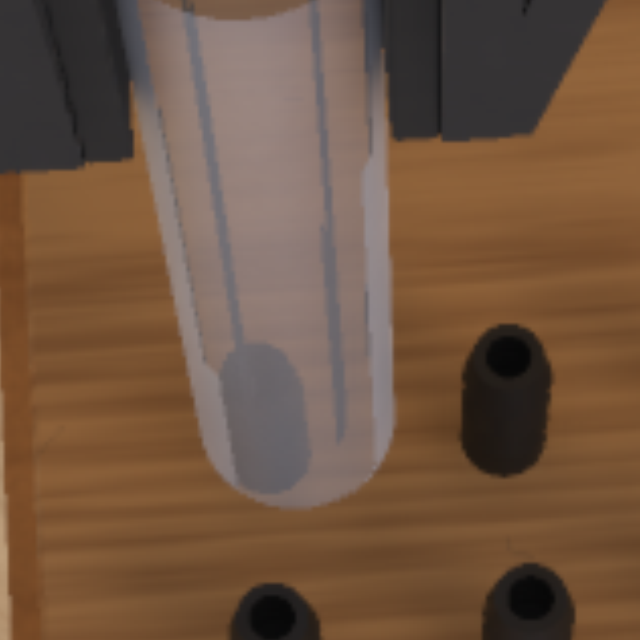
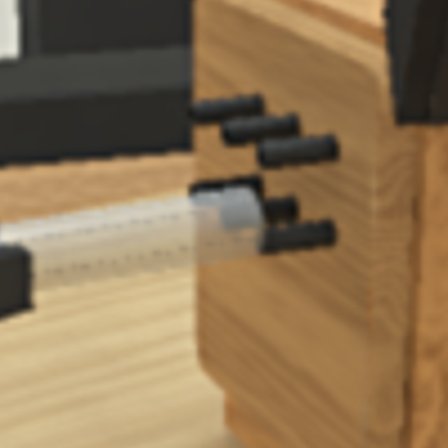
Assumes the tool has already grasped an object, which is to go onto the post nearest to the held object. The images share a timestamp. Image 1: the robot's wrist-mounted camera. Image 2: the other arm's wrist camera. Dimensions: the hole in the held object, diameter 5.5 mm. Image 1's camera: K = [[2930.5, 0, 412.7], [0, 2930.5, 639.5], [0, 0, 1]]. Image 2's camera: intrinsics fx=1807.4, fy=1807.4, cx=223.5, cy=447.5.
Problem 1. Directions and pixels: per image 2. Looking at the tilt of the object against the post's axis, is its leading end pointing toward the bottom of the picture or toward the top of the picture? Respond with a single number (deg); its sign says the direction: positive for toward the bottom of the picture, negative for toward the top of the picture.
-1

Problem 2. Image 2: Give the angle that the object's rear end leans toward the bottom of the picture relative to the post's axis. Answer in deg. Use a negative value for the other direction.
1

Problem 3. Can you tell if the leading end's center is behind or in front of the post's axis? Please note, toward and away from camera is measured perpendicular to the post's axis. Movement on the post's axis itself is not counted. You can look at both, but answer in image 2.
behind

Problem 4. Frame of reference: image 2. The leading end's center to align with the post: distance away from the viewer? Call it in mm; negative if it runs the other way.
-1.0

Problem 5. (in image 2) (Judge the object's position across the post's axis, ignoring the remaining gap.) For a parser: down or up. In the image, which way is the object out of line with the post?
up
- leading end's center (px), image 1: (297, 419)
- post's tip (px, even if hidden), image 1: (256, 375)
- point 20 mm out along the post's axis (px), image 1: (233, 226)
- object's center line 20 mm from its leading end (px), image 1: (279, 264)
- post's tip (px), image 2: (259, 242)
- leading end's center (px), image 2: (251, 221)
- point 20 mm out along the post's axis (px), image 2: (143, 258)
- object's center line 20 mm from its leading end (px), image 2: (135, 240)
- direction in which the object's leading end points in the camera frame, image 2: [0.92, -0.19, 0.35]
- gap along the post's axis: 0.5 mm
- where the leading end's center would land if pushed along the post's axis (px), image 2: (254, 221)
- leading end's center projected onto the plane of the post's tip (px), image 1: (297, 422)
